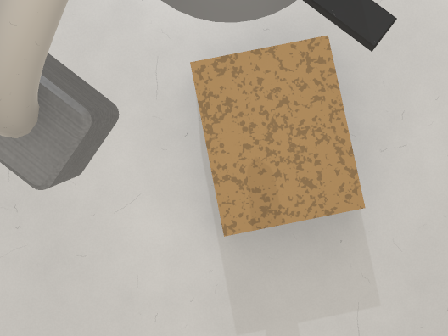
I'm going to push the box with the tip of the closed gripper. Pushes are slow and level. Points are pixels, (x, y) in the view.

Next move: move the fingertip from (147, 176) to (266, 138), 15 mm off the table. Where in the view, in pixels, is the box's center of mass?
(276, 137)

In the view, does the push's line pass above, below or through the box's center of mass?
Through it

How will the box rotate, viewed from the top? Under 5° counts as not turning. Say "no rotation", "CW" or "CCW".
no rotation
